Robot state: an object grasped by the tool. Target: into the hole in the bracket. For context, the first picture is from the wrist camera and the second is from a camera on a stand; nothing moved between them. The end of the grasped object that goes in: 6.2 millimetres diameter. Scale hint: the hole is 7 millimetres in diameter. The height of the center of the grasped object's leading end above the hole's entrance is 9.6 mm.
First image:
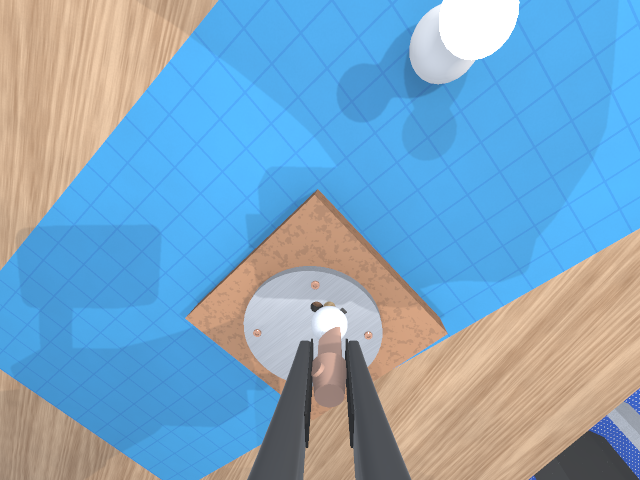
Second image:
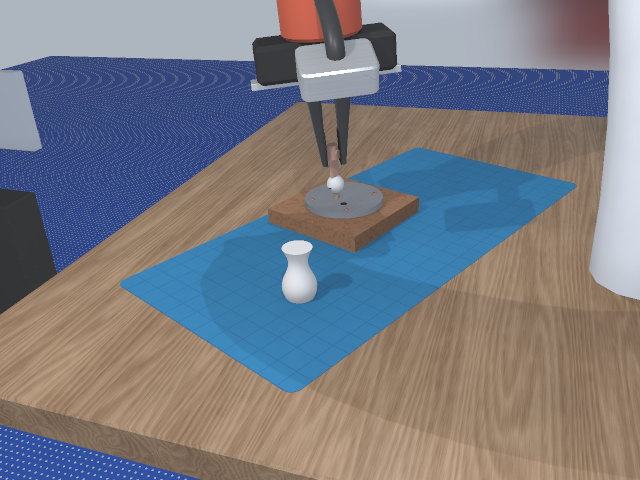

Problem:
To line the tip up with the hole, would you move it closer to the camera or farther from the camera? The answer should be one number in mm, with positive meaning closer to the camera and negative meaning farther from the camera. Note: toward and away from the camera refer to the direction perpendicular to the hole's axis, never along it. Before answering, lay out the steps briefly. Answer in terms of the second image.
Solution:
The second image: tip at [336, 198], hole at [343, 203]
The first image: tip at [329, 306], hole at [316, 307]
Let g be the gap along the axis, d the offset away from the second image's camera, and s the offset to the right in the second image
s ≈ -6.4 mm
In the second image it looks 5.6 mm out along the axis: 0.91 g + 0.41 d = 5.6
In the first image it looks -1.4 mm out along the axis: 0.55 g + 0.83 d + 0.03 s = -1.4
Solving: g = 9.7 mm, d = -7.9 mm
So: -7.9
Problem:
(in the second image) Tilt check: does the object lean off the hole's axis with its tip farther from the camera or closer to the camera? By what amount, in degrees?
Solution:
2° farther
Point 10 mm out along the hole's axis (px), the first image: [314, 318]
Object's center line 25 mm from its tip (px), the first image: [329, 338]
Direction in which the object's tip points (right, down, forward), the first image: [0.00, -0.34, 0.94]
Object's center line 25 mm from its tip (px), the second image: [334, 174]
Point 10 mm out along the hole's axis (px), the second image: [343, 194]
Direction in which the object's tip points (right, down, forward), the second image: [0.10, 0.87, 0.48]
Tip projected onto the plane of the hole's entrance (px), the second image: [337, 207]
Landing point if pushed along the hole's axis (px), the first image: [330, 296]
